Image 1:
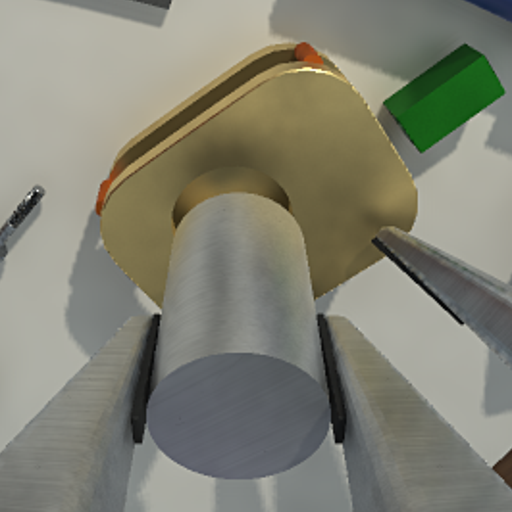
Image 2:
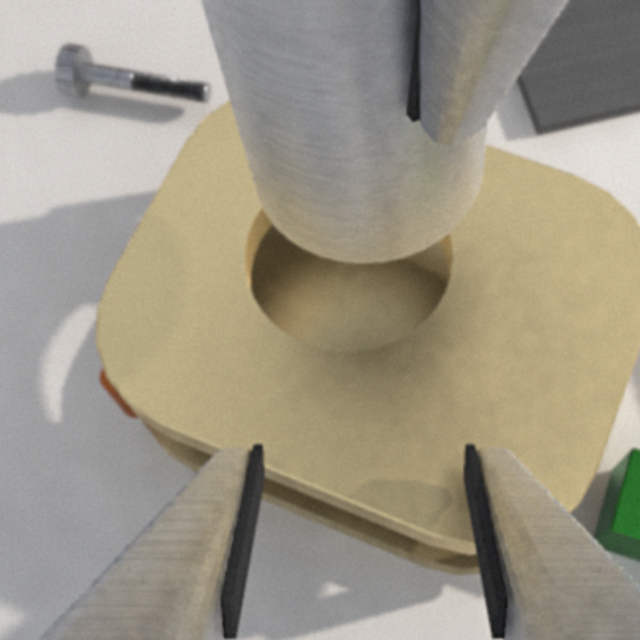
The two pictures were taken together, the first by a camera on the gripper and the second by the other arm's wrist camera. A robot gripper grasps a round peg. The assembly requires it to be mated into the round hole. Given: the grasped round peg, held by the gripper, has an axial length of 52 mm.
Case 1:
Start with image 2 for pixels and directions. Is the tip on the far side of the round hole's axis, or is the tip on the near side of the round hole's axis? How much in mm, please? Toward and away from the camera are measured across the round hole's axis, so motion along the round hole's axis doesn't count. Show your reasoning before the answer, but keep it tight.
Image 2: tip at [368, 163], round hole at [348, 254]
Image 1: tip at [238, 251], round hole at [232, 222]
Let g be the gap along the axis, d the offset away from image 2's camera, and s the offset to the right in image 2
s ≈ 3.2 mm
In image 2 it looks 11.5 mm out along the axis: 0.46 g + 0.89 d - 0.02 s = 11.5
In image 1 it looks 6.8 mm out along the axis: 0.48 g - 0.54 d - 0.69 s = 6.8
Solving: g = 21.1 mm, d = 2.1 mm
=> 2.1 mm to the far side
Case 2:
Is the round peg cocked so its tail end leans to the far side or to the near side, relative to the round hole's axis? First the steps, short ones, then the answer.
If it were straight, the round peg would be seen about 33° from end-on
It's seen about 36° from end-on
Its tail end leans 36 - 33 = 3° to the far side, so its tip points to the near side
=> Far side
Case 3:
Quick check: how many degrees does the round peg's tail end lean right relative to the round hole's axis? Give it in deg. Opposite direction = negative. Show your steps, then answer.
Tip at [368, 163]
20 mm back along its center line: [357, 52]
If it were straight, that would be at [366, 62]
The difference has a component of 8.9 px left
At about 9.15 px/mm, that's 8.9 / 9.15 = 1.0 mm
Its tail end leans asin(1.0 / 20) = 3° that way, so its tip points right
=> -3
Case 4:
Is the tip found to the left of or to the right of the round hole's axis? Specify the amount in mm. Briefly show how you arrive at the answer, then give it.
Tip at [368, 163], round hole at [348, 254]
Gap along the axis ≈ 21.1 mm
Pushed straight in, it lands at [369, 241]
Its miss has a component of 21.3 px right
Scale that way ≈ 6.69 px/mm
Offset = 21.3 / 6.69 = 3.2 mm
=> 3.2 mm right
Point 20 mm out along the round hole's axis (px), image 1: [239, 263]
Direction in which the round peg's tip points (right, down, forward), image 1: [0.00, -0.54, 0.84]
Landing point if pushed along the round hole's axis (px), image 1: [231, 209]
